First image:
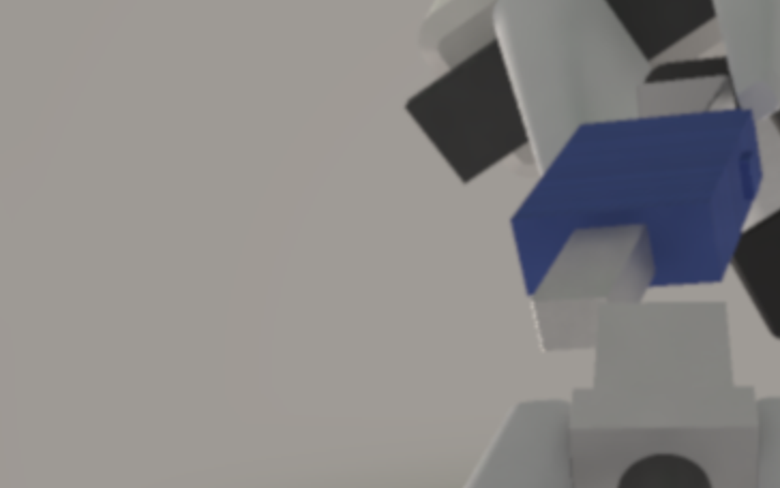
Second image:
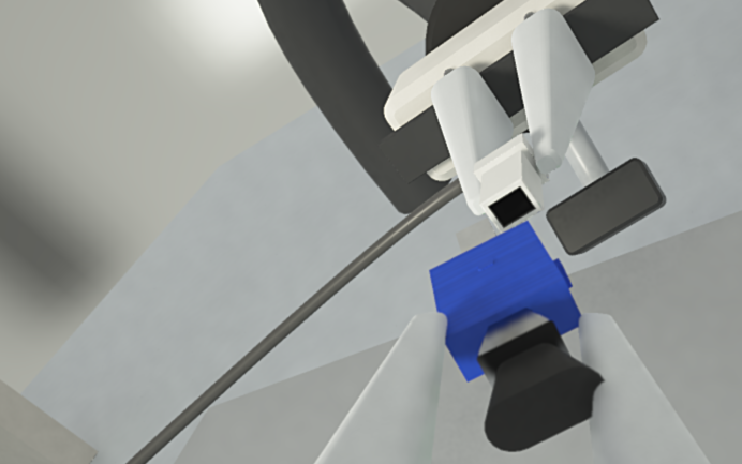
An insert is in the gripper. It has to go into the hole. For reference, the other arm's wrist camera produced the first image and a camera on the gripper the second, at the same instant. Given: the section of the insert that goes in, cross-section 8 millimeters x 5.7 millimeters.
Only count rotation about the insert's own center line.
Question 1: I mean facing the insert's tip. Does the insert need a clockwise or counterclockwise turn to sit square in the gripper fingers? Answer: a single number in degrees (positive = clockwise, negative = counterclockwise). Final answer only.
-25
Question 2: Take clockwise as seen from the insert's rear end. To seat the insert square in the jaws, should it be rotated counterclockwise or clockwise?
Clockwise
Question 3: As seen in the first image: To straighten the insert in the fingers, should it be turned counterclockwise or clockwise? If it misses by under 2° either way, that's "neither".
Counterclockwise
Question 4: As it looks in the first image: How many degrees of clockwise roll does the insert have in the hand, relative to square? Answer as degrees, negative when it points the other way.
25
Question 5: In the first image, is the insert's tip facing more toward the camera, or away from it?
Toward
